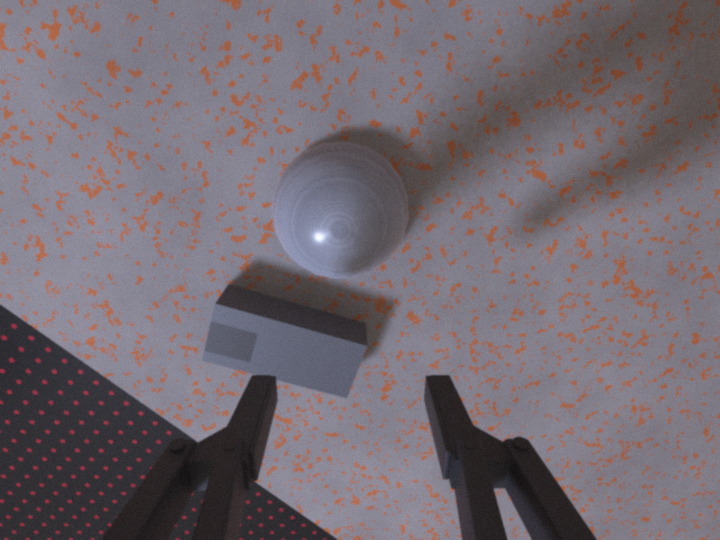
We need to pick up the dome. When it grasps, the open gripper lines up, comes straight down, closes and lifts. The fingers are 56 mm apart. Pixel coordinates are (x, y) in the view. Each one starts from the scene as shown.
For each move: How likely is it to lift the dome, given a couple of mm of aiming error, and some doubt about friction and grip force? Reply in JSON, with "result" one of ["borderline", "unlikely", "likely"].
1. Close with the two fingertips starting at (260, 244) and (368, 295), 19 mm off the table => {"result": "unlikely"}
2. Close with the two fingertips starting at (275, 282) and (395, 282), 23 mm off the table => {"result": "unlikely"}
